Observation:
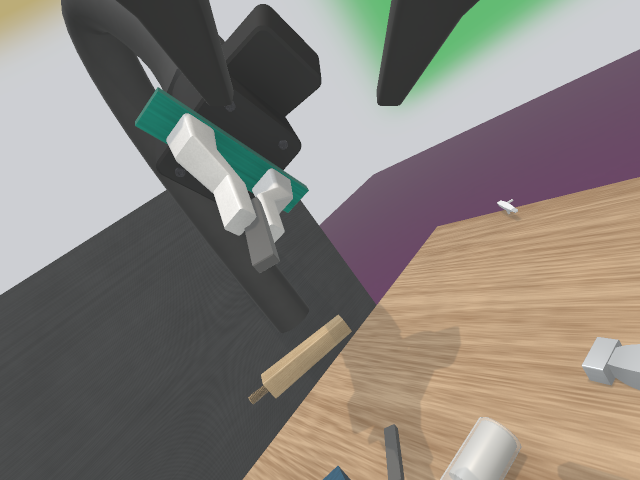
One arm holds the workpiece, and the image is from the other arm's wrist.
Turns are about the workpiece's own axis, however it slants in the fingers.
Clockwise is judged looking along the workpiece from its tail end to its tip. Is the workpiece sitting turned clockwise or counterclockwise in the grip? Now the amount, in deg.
Counterclockwise, 21 deg
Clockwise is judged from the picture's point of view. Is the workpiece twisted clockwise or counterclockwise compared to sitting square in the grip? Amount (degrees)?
Clockwise, 21 deg
